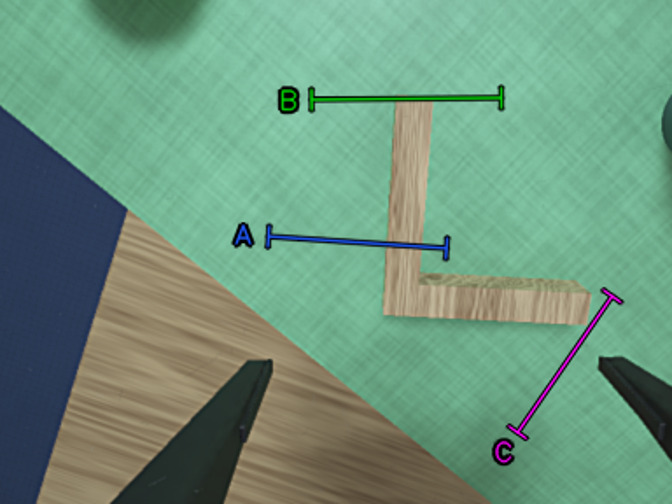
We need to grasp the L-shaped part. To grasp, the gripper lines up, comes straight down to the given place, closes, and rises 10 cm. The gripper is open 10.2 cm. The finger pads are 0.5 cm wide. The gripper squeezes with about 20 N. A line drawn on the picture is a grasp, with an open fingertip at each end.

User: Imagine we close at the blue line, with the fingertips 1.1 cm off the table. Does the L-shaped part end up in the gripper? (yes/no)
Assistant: yes
